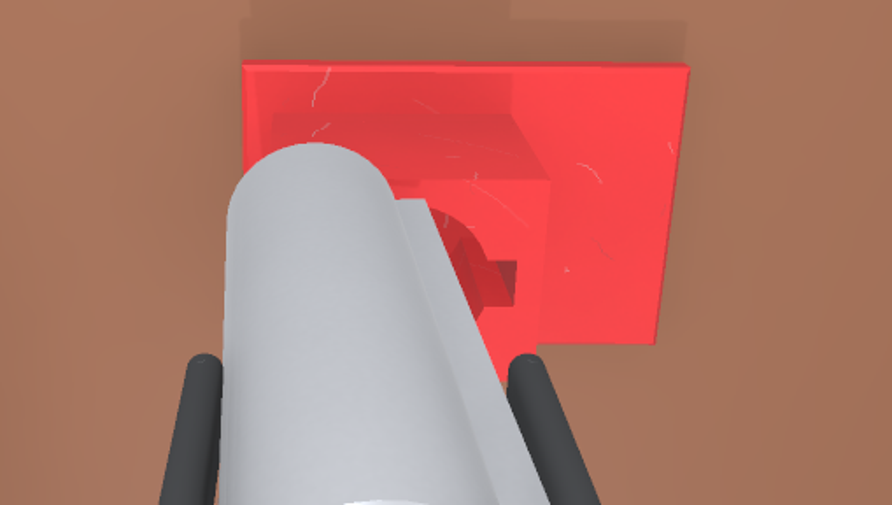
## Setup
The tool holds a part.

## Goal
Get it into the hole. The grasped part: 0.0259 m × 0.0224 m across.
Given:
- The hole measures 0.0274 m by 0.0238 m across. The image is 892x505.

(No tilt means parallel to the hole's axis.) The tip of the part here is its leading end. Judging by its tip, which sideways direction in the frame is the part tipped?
Left
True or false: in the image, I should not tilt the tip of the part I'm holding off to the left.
True
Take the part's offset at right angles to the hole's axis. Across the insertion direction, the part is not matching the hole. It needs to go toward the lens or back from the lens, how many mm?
Back from the lens, 12.9 mm.
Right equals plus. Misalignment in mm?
-11.5 mm
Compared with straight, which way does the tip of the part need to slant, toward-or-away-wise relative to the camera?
Away from the camera
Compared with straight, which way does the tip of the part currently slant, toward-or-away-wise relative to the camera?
Toward the camera
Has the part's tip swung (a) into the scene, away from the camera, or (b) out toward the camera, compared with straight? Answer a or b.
b
